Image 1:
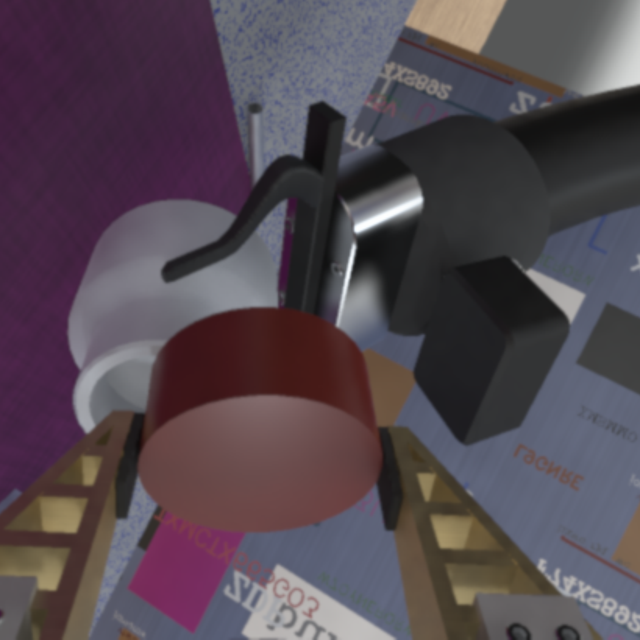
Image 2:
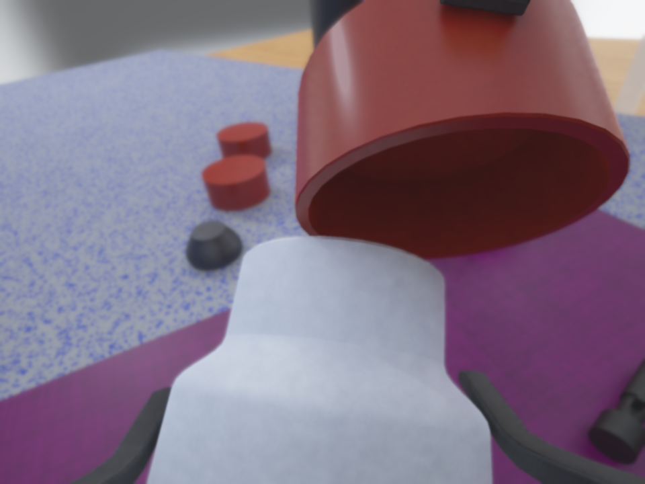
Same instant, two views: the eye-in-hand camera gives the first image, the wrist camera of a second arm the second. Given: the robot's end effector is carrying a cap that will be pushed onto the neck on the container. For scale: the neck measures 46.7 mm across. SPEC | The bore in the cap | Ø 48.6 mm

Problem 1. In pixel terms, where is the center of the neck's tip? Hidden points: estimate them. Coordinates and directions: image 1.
(163, 410)
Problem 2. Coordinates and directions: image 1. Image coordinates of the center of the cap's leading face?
(260, 383)
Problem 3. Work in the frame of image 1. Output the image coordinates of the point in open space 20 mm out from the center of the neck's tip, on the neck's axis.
(153, 471)
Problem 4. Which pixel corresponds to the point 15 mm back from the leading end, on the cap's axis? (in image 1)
(261, 433)
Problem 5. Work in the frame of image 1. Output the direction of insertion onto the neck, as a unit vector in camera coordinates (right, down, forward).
[-0.05, -0.56, 0.83]
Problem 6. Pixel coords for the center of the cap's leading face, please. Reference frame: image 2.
(442, 215)
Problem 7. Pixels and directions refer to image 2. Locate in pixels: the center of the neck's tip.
(341, 274)
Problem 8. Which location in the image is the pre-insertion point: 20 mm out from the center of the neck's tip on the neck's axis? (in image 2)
(349, 201)
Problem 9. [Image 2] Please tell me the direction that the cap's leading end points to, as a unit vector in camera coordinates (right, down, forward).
[0.00, 0.93, -0.36]
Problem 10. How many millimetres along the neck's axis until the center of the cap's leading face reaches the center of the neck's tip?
5.7 mm
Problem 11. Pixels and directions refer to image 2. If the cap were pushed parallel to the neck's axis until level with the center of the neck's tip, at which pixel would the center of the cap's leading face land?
(442, 244)
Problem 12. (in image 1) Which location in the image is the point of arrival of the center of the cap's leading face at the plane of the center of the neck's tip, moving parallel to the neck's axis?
(260, 367)
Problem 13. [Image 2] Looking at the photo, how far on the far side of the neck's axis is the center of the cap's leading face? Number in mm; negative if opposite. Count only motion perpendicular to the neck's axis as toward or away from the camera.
-22.0
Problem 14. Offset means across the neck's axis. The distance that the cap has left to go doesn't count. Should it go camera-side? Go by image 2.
No.
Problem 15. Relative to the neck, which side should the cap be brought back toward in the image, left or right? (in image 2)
Left
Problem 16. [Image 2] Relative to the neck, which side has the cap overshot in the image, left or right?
Right
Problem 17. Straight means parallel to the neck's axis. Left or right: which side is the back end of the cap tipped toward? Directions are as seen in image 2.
Left
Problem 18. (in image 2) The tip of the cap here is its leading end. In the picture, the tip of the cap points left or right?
right
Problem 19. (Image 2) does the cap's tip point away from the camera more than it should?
yes
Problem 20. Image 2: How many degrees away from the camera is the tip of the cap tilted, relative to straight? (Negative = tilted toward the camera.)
2°
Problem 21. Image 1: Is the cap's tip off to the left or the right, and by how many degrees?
The left, 2°
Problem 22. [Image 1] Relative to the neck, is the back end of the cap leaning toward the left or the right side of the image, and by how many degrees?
Toward the right side, 2 degrees
